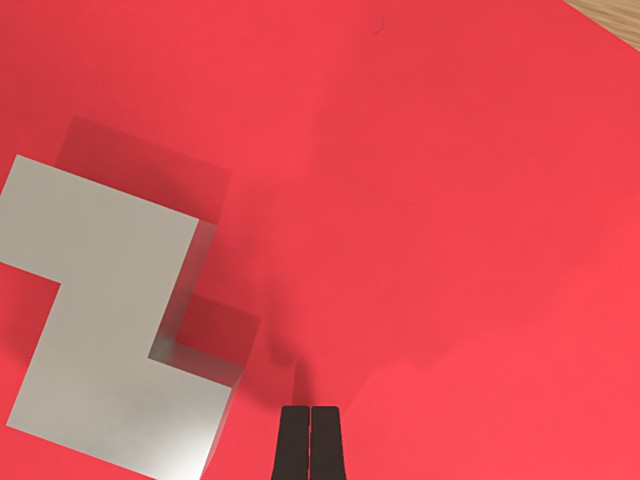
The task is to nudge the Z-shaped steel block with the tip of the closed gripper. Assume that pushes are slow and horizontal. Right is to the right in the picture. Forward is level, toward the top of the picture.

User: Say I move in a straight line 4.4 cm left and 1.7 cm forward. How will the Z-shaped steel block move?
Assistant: It slides, and turns clockwise by about 10° (seen from above).

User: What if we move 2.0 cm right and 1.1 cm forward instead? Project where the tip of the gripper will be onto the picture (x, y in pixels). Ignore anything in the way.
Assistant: (375, 389)

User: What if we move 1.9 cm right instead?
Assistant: (371, 426)

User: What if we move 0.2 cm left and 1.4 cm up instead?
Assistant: (300, 448)

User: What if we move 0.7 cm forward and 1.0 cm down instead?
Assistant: (310, 391)

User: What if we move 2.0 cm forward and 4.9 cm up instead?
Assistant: (307, 423)
